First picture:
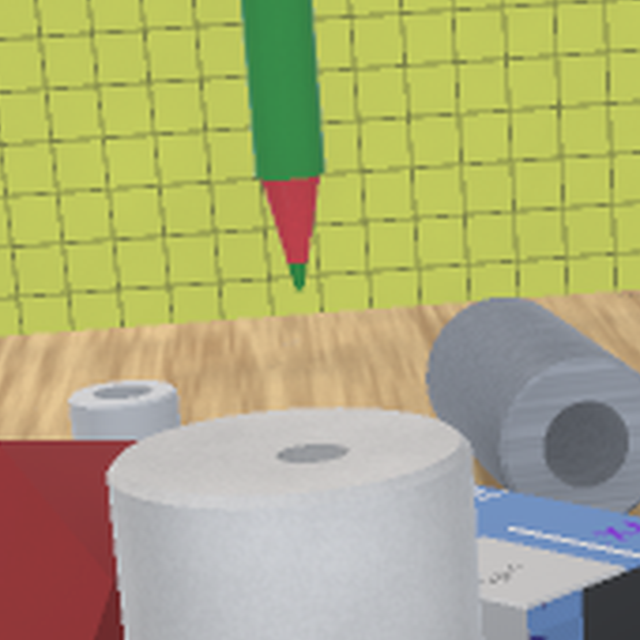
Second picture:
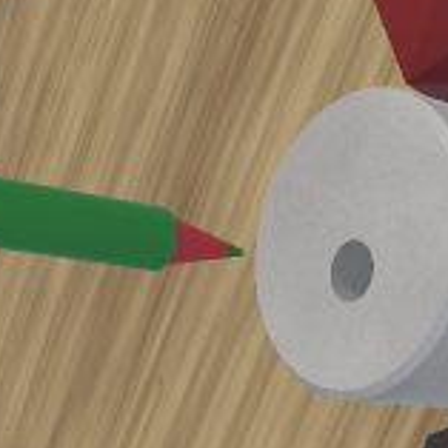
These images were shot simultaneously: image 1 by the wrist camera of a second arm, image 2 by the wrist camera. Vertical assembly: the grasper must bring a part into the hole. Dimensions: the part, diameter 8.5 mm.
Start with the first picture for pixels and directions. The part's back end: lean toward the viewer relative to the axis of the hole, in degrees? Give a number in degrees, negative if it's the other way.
0
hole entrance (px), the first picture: (312, 453)
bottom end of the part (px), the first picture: (299, 290)
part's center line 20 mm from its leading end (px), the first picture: (286, 125)
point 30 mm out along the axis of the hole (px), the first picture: (293, 213)
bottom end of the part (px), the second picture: (242, 252)
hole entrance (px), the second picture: (351, 271)
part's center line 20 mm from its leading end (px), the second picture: (120, 232)
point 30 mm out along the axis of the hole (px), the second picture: (186, 244)
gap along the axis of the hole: 20.5 mm
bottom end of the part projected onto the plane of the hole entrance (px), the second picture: (351, 270)
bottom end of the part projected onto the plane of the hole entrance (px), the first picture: (312, 453)
